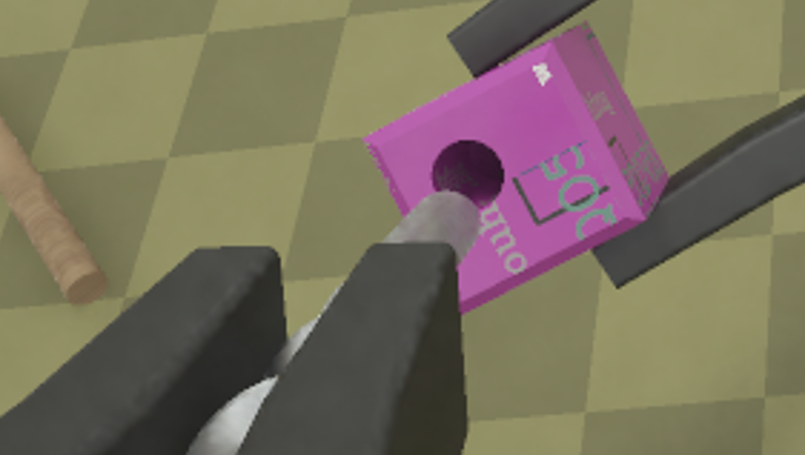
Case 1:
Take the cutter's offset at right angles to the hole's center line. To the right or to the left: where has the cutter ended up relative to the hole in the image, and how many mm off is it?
To the right, 3 mm

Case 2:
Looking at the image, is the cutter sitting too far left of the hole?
No

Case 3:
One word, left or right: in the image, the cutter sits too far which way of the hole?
right
